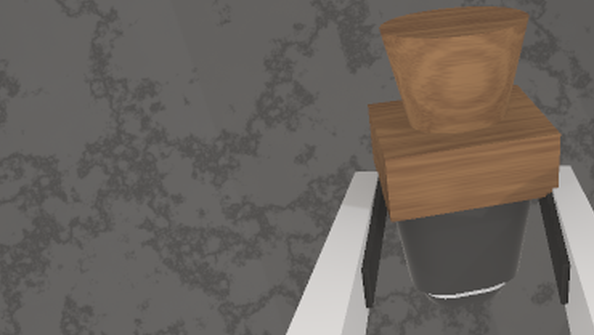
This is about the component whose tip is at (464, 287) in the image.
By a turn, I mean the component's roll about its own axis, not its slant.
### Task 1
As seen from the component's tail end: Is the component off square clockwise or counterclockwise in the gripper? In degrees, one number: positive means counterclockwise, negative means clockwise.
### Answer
14
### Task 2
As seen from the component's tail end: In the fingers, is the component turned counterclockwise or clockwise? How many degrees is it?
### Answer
counterclockwise, 14°
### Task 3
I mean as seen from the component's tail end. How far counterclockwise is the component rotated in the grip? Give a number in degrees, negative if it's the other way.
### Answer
14
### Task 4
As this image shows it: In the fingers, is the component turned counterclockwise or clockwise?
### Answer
counterclockwise
